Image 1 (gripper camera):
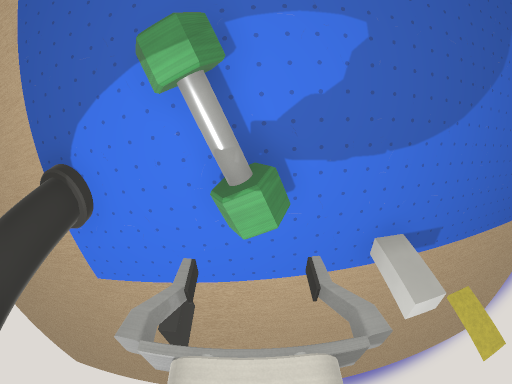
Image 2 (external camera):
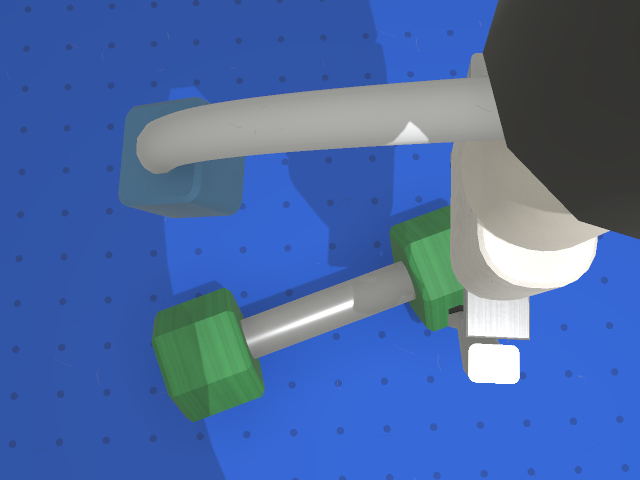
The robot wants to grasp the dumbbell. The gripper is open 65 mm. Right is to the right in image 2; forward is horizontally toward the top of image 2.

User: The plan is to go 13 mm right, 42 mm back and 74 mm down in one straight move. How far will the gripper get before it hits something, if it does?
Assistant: About 79 mm
